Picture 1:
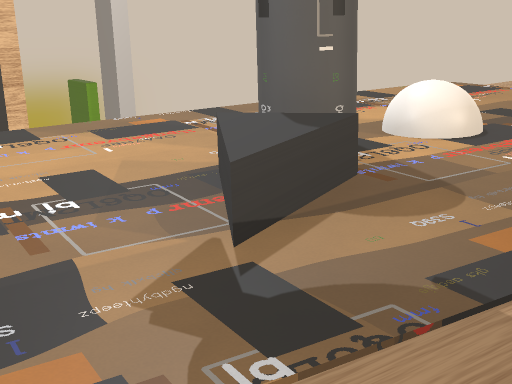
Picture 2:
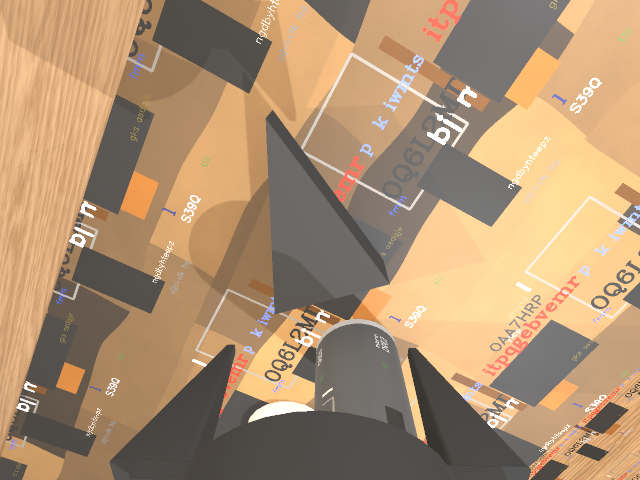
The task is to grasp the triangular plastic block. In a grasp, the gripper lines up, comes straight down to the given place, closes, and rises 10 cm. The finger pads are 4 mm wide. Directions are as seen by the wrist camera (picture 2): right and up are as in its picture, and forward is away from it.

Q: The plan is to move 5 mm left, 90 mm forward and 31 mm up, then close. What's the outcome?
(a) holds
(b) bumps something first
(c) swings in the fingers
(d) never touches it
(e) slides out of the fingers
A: b

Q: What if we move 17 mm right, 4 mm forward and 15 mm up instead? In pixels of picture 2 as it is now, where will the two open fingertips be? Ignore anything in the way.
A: (282, 304) and (451, 307)

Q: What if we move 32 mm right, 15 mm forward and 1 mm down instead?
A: (324, 340) and (481, 343)

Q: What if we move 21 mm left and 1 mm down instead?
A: (176, 351) and (349, 354)

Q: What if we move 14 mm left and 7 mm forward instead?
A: (200, 343) and (365, 346)

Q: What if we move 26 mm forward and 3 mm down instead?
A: (247, 338) and (395, 341)

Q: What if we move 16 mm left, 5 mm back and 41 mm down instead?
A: (185, 470) and (363, 474)
